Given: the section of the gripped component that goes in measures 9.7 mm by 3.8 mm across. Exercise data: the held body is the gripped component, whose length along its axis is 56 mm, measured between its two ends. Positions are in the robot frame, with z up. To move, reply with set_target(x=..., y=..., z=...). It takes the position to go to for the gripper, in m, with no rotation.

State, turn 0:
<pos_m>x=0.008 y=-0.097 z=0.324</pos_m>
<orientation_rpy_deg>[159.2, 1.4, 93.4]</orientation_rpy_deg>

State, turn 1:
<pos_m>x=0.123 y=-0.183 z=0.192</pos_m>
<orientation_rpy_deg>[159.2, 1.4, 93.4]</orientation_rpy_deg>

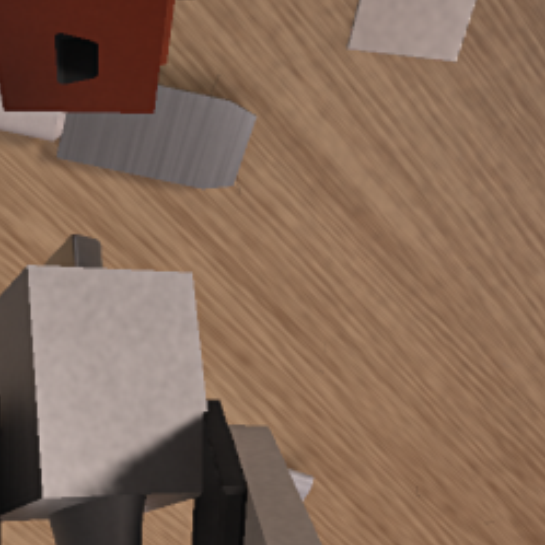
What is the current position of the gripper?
x=0.123 y=-0.183 z=0.192
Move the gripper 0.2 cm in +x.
set_target(x=0.125, y=-0.183, z=0.192)
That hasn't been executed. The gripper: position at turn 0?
x=0.008 y=-0.097 z=0.324
